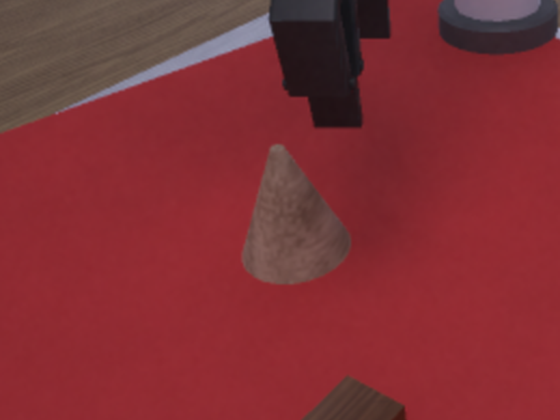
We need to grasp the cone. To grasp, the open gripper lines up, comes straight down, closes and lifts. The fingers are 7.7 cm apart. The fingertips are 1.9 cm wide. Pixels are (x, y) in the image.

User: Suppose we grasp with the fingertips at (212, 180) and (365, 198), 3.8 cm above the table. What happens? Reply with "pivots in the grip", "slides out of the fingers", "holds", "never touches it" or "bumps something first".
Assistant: holds
